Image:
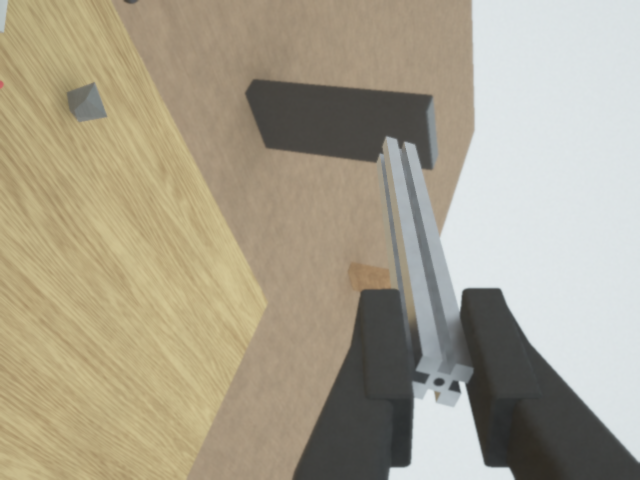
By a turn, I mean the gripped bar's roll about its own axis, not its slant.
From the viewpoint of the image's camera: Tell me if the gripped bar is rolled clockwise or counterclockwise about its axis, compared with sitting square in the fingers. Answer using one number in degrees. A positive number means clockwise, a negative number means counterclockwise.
18

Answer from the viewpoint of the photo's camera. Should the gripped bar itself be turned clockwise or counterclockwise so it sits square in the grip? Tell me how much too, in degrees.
counterclockwise, 18°

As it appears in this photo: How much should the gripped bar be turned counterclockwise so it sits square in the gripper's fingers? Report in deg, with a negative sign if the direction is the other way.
18

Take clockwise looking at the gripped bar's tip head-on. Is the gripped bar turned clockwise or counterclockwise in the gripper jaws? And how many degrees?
counterclockwise, 18°
